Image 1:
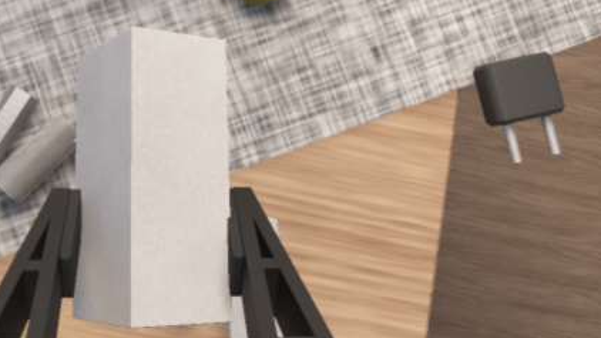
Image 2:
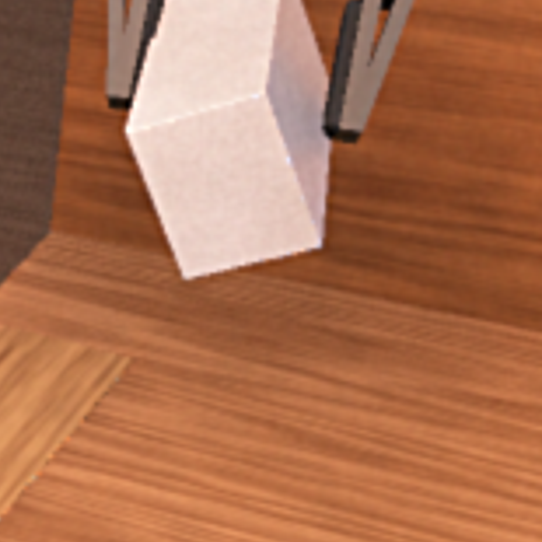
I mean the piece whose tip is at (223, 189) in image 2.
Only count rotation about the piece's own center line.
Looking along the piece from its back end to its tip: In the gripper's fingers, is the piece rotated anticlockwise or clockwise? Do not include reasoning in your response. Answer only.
clockwise
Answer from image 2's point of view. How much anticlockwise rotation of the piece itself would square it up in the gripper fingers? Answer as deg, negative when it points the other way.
-28
